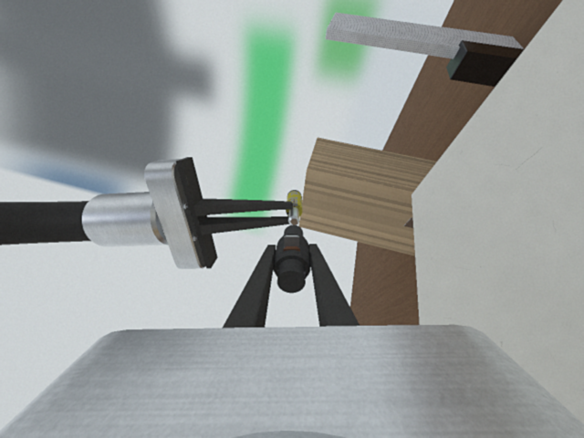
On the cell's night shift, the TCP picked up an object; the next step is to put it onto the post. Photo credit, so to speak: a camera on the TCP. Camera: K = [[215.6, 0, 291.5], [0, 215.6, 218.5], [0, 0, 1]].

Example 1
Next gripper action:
It's lined up and straight, so guide it straight on.
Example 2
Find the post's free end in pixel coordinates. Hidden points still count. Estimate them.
[293, 221]
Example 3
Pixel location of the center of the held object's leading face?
[293, 233]
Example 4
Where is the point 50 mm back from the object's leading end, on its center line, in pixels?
[291, 273]
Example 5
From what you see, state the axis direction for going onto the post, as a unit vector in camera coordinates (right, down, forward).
[0.02, -0.42, 0.91]
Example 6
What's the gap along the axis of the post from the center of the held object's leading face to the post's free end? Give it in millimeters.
22.0 mm
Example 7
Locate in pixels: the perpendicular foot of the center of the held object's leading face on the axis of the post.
[293, 233]
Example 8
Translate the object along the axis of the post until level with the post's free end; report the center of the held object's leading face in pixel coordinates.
[293, 221]
